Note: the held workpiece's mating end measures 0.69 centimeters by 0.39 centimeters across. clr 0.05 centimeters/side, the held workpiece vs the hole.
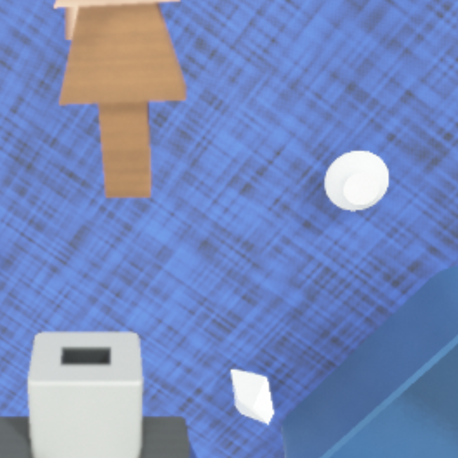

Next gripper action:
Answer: Swing the held workpiece's back end 4° right and 7° away from the camera, pivoting on its leading end. Twist it 6° counterclockwise, as seen from its back end. Move the held workpiece 7 mm left. Then guide it straight in.
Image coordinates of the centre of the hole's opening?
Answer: (86, 355)
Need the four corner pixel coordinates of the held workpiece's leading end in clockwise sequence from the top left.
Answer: (108, 187), (151, 186), (150, 197), (105, 198)
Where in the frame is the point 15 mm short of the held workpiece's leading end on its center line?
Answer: (123, 97)
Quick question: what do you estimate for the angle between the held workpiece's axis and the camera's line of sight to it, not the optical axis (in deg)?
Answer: 63
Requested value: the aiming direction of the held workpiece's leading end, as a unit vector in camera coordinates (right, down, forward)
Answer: [0.07, 0.84, 0.54]
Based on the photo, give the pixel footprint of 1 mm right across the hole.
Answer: 5.8
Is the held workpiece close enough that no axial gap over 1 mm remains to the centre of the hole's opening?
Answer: No
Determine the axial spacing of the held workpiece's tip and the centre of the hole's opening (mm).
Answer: 30
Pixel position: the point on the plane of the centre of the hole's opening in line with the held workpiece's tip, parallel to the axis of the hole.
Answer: (126, 355)
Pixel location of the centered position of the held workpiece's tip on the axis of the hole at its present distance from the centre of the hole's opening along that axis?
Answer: (84, 192)
